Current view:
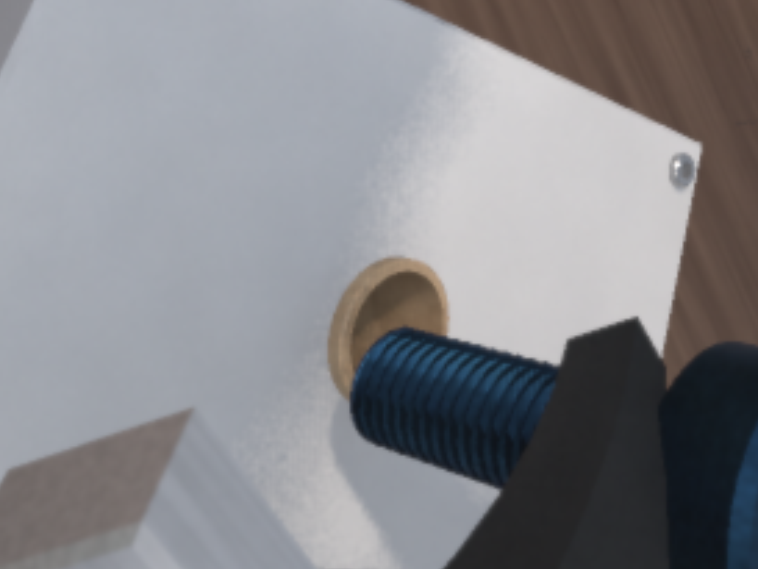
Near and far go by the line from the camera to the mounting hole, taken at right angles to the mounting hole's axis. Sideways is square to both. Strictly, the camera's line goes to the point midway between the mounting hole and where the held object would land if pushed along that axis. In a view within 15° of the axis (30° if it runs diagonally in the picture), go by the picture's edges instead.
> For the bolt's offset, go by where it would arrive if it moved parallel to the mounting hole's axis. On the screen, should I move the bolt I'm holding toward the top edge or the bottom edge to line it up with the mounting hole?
top

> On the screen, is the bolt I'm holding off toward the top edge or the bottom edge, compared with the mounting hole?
bottom

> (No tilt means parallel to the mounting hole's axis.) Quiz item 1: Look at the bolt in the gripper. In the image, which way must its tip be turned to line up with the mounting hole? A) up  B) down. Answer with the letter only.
B

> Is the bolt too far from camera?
No

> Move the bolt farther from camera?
Yes

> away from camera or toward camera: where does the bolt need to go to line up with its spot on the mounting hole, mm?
away from camera, 4.7 mm
